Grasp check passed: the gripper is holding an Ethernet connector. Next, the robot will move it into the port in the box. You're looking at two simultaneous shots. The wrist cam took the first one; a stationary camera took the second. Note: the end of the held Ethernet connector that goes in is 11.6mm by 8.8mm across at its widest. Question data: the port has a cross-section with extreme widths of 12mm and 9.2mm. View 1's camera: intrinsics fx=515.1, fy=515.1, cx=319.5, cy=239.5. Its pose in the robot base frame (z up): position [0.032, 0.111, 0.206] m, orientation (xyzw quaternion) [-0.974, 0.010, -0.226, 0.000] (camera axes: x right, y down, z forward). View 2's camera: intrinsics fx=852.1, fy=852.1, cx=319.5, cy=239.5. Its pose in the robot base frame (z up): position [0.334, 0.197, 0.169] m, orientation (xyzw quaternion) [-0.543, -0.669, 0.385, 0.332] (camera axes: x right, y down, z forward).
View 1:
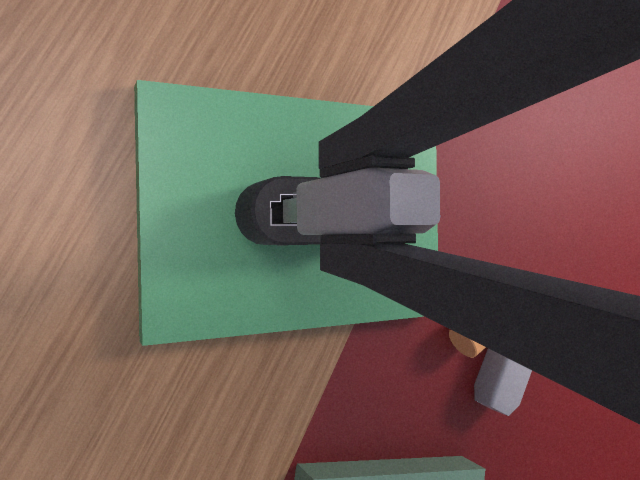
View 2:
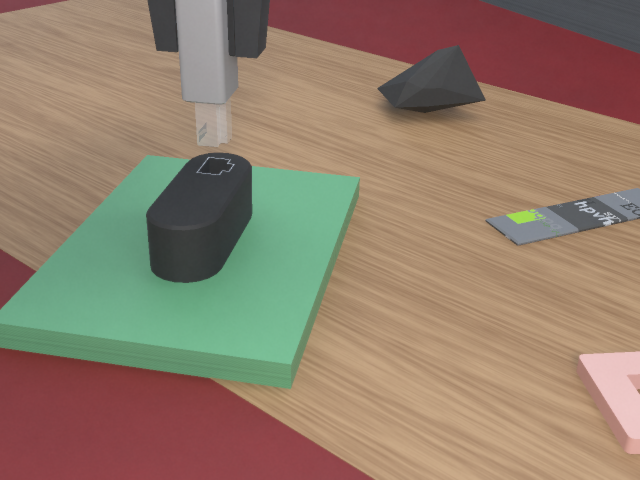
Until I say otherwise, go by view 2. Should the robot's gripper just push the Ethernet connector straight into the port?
Yes. It's lined up and straight, so slide it straight in.
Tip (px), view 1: (300, 211)
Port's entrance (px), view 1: (289, 213)
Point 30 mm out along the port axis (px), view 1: (333, 207)
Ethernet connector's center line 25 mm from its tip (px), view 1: (342, 207)
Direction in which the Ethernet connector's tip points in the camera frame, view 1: [-0.46, 0.00, 0.89]
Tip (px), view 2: (213, 139)
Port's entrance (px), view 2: (214, 166)
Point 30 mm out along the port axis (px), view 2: (210, 75)
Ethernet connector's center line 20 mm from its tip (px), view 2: (210, 78)
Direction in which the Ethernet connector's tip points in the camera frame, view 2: [-0.01, 0.87, 0.50]
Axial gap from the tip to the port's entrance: 0.009 m
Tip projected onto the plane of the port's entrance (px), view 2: (214, 165)
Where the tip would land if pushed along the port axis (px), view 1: (289, 213)
